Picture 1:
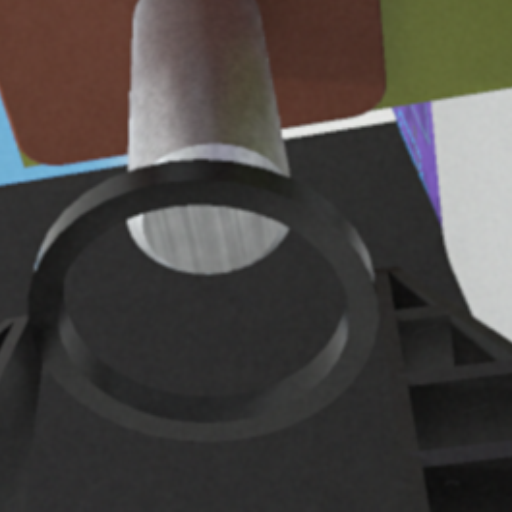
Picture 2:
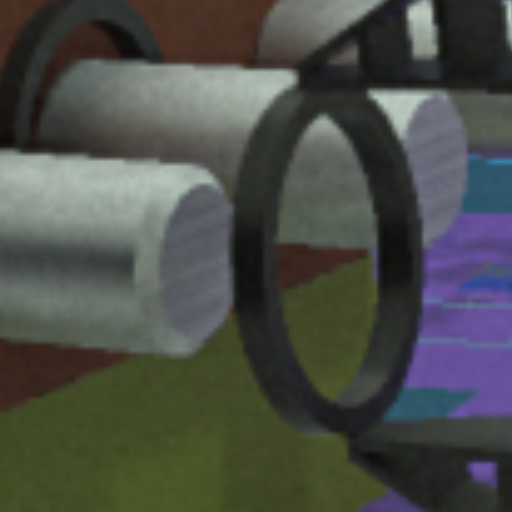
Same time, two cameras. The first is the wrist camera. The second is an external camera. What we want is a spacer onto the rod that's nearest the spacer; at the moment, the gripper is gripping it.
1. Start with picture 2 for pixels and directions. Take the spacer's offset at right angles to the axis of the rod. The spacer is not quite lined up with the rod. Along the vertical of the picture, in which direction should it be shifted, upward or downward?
Downward
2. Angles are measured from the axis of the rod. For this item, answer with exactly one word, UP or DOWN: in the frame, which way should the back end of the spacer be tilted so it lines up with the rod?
DOWN
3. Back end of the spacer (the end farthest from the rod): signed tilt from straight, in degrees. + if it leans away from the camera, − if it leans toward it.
2°
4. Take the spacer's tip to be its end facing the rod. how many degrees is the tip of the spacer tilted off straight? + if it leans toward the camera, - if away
+2°
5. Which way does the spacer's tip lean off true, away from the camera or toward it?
Toward
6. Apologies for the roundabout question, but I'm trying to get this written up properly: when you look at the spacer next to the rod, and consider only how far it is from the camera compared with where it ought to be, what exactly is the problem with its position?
It's too far from the camera
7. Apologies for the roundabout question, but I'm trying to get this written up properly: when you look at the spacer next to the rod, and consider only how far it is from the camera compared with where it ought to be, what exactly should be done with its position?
Move it closer to the camera
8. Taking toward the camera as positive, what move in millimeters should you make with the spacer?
1 mm
